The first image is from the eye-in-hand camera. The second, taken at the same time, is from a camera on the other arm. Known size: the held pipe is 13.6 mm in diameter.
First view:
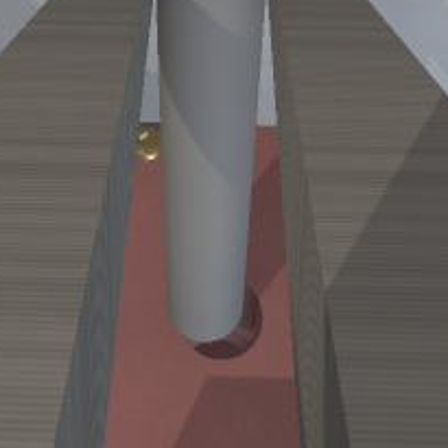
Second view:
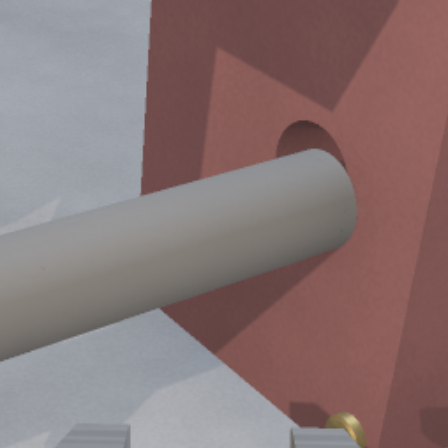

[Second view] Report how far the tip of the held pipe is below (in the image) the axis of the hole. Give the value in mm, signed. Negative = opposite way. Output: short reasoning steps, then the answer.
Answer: Tip at [321, 199], hole at [310, 175]
Gap along the axis ≈ 0.2 mm
Pushed straight in, it lands at [322, 199]
Its miss has a component of 26.0 px toward the bottom of the picture
Scale that way ≈ 7.54 px/mm
Offset = 26.0 / 7.54 = 3.4 mm
So: 3.4

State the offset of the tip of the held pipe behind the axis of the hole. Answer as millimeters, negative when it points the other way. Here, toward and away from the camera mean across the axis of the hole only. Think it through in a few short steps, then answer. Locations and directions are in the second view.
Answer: The second view: tip at [321, 199], hole at [310, 175]
The first view: tip at [204, 302], hole at [220, 316]
Let g be the gap along the axis, d the offset away from the second view's camera, and s the offset downward in the second view
s ≈ 3.4 mm
In the second view it looks -0.6 mm out along the axis: 0.78 g + 0.63 d - 0.01 s = -0.6
In the first view it looks -2.9 mm across the axis (right is positive): 0.79 d - 0.61 s = -2.9
Solving: g = 0.1 mm, d = -1.0 mm
So: -1.0
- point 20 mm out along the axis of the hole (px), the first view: [223, 260]
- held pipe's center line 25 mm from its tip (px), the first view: [206, 230]
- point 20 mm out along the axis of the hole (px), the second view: [190, 210]
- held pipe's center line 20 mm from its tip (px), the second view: [201, 236]
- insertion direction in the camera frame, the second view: [0.81, -0.29, 0.52]
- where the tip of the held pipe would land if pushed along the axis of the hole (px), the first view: [204, 303]
